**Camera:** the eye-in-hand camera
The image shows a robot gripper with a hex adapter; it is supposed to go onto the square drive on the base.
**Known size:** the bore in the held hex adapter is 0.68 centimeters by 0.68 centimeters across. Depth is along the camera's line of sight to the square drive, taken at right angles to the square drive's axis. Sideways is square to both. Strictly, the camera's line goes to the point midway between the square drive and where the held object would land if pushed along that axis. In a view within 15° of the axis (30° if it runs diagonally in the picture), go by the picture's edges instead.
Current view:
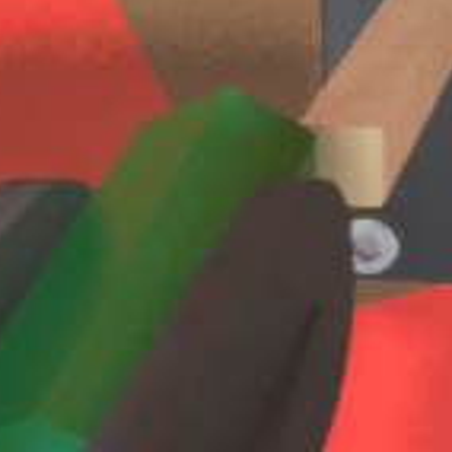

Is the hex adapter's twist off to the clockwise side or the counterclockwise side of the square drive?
clockwise

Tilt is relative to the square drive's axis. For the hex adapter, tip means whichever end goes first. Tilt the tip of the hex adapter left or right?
Right

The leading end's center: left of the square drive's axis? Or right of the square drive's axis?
Left

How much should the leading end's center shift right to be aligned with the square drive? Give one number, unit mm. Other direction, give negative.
7

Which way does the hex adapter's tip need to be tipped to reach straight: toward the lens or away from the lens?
Away from the lens, by 4°.

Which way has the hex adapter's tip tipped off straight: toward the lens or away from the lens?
Toward the lens, by 4°.

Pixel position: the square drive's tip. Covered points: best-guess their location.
(340, 165)

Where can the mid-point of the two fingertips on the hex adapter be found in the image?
(206, 247)

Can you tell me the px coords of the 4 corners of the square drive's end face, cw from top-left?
(296, 123), (383, 128), (383, 207), (296, 203)

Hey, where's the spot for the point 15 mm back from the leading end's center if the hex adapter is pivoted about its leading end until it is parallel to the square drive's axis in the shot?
(138, 293)

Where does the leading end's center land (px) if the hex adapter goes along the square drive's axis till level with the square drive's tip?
(235, 161)
